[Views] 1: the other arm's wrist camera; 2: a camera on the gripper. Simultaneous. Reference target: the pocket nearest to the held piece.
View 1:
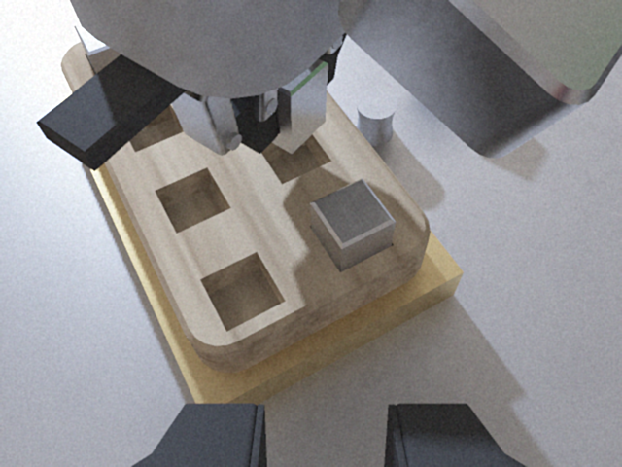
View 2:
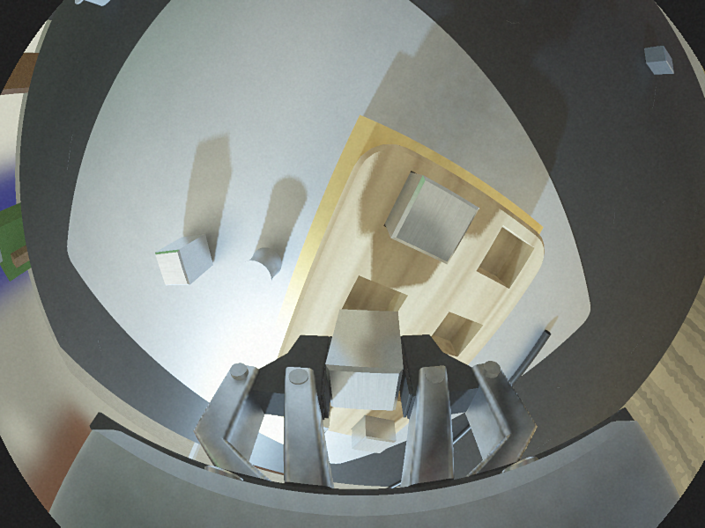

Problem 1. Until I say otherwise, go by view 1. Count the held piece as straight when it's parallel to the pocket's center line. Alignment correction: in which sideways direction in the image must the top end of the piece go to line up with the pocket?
Left
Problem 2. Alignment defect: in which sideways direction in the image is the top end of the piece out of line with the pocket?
Right
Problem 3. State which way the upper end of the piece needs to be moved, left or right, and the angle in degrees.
Left, 3 degrees
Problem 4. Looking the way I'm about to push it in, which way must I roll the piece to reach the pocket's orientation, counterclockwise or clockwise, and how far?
Clockwise, 24°.
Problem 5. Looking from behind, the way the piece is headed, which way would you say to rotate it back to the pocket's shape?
Clockwise.
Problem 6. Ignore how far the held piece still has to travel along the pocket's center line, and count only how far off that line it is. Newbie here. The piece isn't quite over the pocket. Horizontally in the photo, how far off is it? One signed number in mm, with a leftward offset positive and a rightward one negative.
+1.4 mm
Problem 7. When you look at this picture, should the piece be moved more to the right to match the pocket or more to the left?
right
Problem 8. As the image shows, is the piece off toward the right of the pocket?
No
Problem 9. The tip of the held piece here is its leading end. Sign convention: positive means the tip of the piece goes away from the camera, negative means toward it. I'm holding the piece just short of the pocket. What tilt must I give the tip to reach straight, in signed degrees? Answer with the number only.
4
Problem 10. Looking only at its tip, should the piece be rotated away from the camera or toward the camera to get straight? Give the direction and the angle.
Away from the camera, 4°
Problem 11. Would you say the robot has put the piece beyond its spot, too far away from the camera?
Yes
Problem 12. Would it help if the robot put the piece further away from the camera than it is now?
No
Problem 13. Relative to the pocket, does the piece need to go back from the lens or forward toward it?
Forward toward the lens, 3.3 mm.
